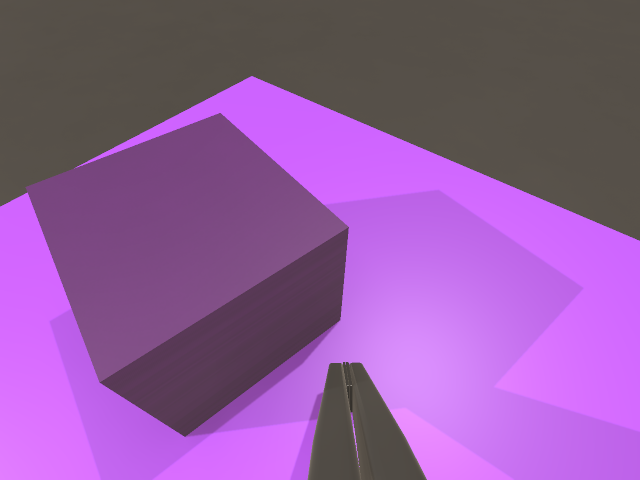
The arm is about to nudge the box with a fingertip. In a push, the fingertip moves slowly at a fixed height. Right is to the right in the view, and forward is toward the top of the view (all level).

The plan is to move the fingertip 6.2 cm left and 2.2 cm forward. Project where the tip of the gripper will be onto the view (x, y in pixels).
(206, 323)

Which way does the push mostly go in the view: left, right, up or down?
left

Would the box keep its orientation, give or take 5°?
No.

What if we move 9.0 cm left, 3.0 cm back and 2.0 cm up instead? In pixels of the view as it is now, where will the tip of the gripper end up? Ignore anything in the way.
(62, 451)
